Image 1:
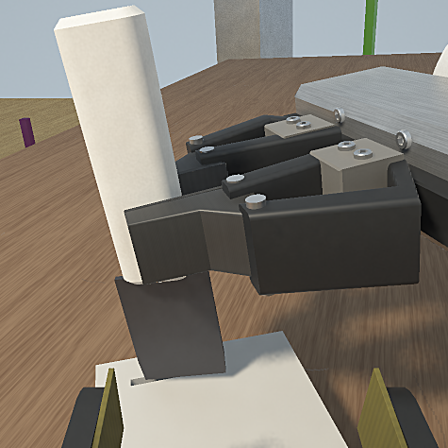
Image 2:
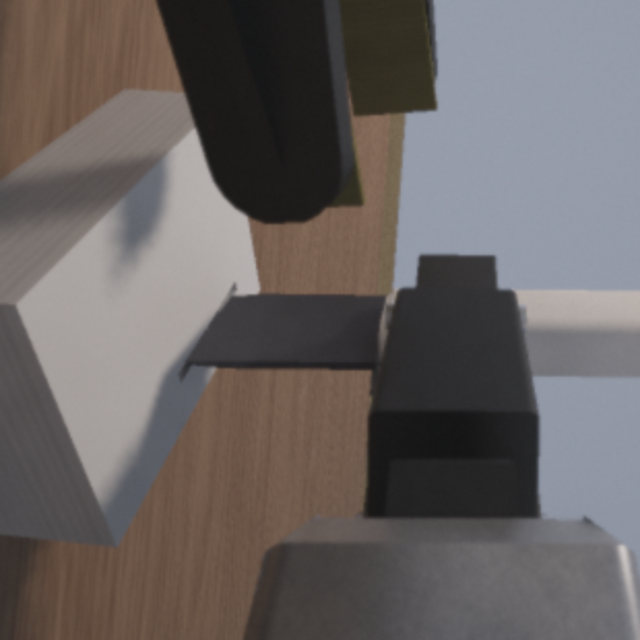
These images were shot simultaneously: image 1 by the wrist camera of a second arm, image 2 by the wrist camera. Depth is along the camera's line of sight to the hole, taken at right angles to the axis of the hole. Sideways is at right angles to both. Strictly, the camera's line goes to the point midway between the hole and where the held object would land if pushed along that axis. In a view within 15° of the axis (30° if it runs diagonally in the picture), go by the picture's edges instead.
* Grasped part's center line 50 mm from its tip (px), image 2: (432, 329)
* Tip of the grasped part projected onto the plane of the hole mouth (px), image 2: (200, 326)

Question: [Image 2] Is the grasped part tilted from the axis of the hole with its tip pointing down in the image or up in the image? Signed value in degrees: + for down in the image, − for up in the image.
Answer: +4

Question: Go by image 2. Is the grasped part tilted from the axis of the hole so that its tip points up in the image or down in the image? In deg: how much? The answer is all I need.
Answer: Down, 4 degrees
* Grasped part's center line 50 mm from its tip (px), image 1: (152, 239)
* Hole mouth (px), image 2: (210, 327)

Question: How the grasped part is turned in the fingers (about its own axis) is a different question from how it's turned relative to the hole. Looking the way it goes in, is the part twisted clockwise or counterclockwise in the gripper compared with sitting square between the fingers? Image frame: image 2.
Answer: It's twisted clockwise in the gripper.
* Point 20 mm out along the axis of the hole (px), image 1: (167, 324)
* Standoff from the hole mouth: 2.3 mm
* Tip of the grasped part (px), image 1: (185, 375)

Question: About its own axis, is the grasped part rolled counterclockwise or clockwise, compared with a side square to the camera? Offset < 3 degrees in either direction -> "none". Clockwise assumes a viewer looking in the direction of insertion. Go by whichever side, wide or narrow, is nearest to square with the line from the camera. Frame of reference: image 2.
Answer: Counterclockwise
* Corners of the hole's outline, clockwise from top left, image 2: (235, 280), (237, 289), (181, 383), (178, 374)

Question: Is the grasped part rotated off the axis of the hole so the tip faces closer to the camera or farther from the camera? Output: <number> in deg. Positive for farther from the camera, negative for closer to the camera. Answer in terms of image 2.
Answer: -4

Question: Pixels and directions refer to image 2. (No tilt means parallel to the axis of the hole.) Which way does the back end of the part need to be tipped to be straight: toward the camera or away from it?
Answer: The back end needs to be tipped toward the camera.
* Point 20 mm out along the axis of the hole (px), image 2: (293, 335)
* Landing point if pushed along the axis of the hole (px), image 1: (186, 380)
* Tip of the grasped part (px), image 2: (210, 327)

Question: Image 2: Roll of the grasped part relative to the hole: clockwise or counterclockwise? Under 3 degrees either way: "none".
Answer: Clockwise
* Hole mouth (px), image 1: (174, 374)

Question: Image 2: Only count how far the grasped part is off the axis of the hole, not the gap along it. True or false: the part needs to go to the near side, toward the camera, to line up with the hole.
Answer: False

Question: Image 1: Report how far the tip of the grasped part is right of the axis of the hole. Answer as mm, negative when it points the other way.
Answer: +3.7

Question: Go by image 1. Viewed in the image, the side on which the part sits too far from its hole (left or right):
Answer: Right
